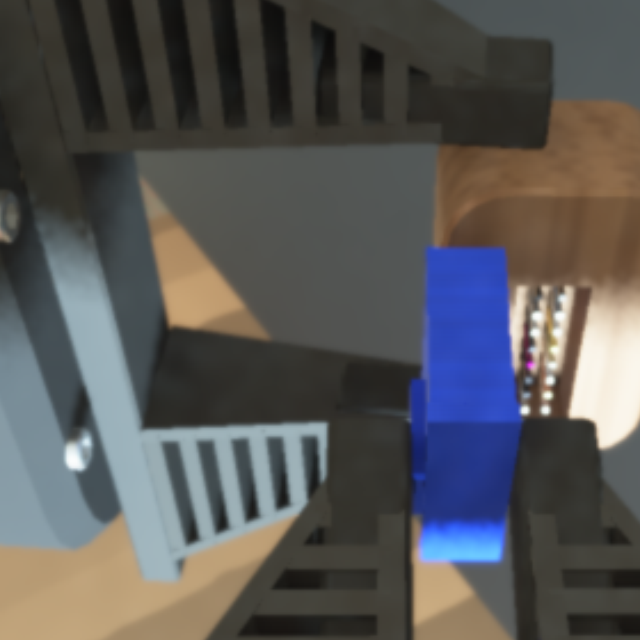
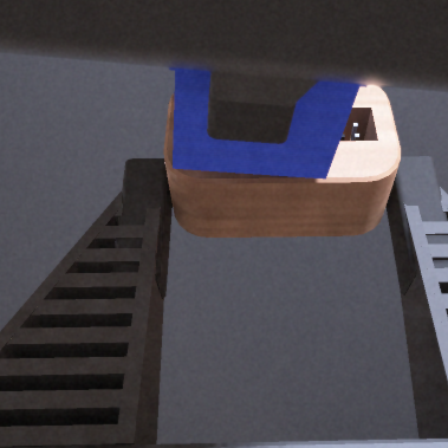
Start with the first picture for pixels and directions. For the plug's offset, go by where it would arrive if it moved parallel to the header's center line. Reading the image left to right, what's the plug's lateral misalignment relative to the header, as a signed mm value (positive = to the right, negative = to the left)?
-9 mm
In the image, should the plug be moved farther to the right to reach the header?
Yes
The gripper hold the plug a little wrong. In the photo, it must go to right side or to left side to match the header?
Right side
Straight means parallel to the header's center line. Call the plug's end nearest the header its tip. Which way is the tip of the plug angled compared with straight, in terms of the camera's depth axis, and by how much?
Toward the camera, 7°
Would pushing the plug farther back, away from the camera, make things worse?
No
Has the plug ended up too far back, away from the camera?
No
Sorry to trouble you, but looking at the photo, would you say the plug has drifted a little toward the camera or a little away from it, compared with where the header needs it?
toward
